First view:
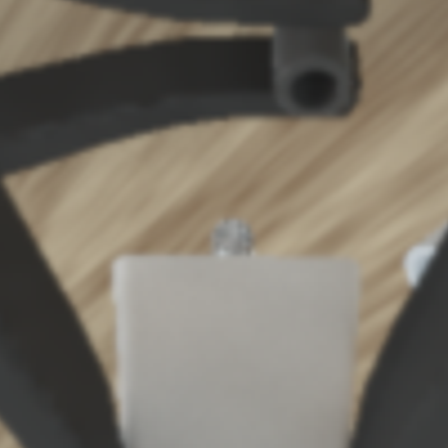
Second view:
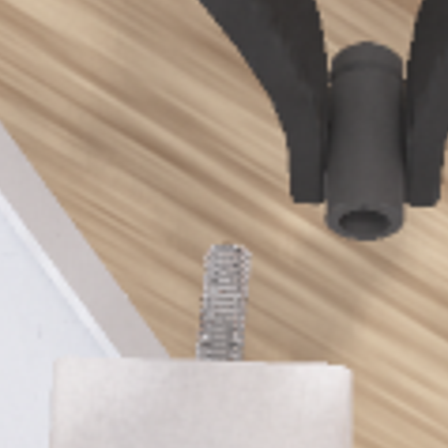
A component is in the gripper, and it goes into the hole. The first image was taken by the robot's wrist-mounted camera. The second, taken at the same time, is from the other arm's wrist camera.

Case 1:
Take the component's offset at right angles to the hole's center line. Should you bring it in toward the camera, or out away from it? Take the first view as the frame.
In toward the camera
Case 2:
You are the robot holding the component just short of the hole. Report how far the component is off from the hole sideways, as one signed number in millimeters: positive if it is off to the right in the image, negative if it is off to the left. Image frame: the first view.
-13 mm
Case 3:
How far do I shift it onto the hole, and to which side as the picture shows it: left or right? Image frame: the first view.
13 mm to the right
